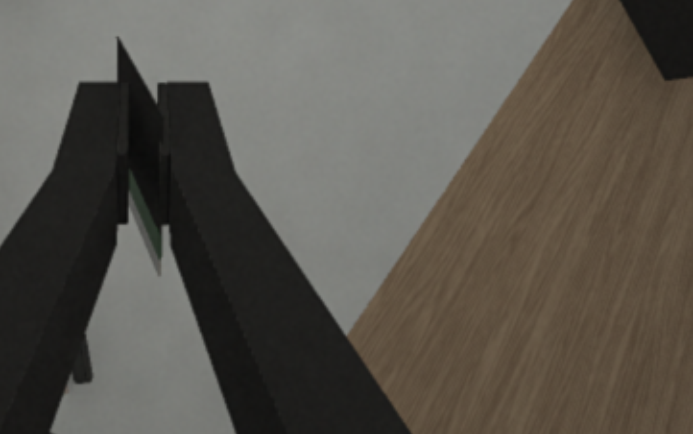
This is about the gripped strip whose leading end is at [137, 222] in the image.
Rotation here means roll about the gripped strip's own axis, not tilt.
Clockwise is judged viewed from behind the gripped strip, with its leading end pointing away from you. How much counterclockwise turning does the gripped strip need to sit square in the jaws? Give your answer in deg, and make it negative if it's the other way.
-19
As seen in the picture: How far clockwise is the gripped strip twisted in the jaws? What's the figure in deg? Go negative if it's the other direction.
-19
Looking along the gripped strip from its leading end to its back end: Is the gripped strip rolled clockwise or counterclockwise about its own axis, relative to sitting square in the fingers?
clockwise
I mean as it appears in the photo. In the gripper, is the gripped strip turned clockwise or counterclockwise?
counterclockwise
